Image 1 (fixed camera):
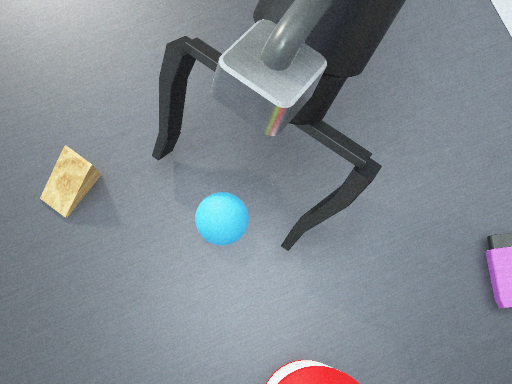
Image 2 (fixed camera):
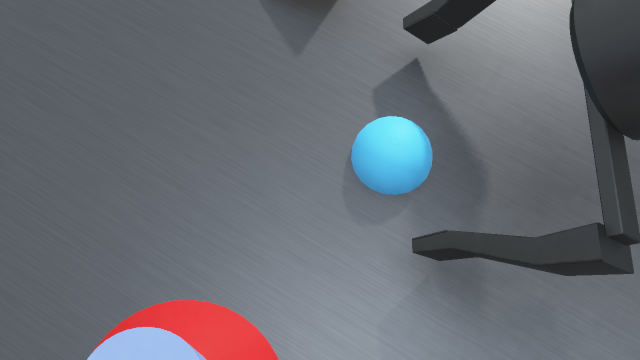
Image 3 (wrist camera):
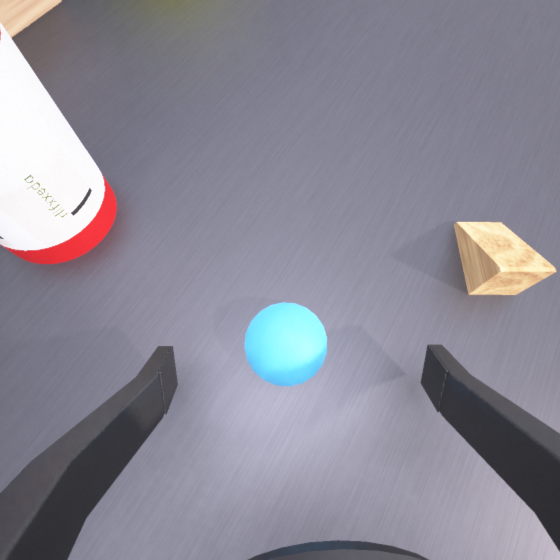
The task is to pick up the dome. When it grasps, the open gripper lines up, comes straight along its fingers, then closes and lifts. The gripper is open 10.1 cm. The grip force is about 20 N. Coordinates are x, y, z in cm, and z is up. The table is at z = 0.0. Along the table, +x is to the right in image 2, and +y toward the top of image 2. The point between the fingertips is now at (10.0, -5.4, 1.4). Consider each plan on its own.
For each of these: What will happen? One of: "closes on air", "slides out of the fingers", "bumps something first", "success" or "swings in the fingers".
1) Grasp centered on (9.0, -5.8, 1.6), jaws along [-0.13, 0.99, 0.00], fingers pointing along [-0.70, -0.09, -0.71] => slides out of the fingers
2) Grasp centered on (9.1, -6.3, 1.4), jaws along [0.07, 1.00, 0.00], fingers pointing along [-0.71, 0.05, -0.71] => slides out of the fingers
